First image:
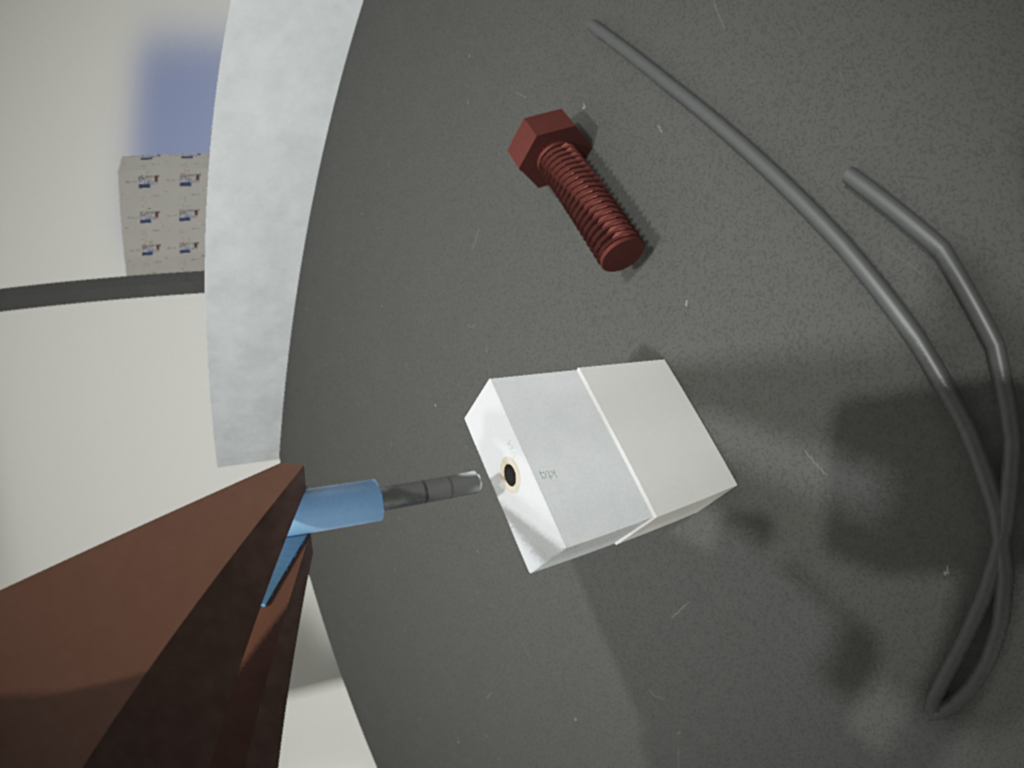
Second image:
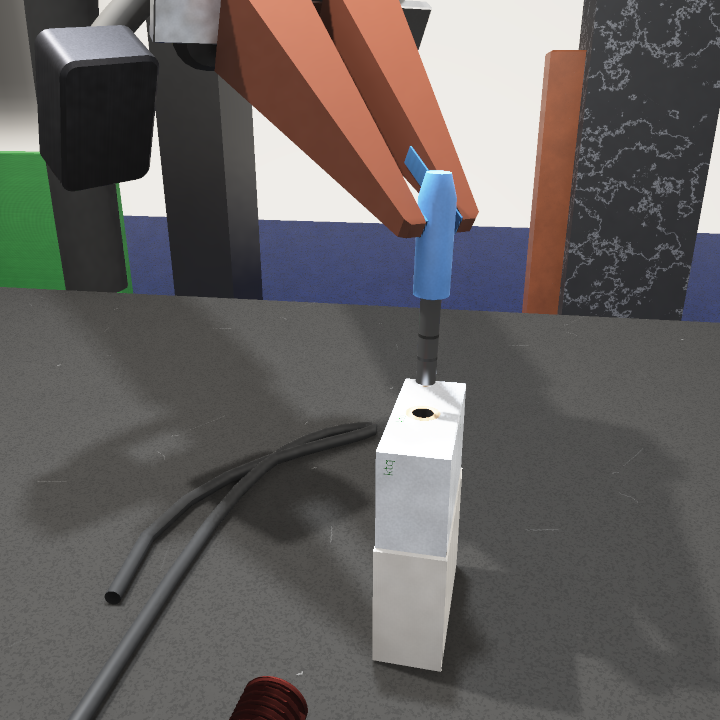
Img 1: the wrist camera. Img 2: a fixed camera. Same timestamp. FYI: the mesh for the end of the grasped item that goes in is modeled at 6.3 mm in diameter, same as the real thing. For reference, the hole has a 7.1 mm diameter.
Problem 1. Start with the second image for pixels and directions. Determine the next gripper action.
It's lined up and straight, so push it straight in.
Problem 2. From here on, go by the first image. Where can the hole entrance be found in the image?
[510, 475]
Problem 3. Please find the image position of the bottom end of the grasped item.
[478, 481]
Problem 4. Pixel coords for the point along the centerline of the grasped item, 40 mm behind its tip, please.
[340, 505]
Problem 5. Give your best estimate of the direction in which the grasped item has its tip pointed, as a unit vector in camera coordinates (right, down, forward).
[0.86, -0.09, 0.51]
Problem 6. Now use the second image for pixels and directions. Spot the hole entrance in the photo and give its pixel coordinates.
[422, 413]
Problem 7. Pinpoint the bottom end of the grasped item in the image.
[425, 384]
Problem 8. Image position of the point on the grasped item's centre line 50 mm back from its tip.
[435, 227]
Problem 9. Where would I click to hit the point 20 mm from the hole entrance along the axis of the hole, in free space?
[425, 355]
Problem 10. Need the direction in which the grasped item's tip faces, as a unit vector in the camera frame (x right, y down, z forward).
[-0.02, 0.92, 0.40]
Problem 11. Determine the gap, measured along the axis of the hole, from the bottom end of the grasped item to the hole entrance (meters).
0.010 m
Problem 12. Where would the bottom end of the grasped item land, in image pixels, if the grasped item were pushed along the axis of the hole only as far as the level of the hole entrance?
[424, 413]
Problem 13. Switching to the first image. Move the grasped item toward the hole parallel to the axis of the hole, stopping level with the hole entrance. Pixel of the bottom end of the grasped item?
[509, 475]
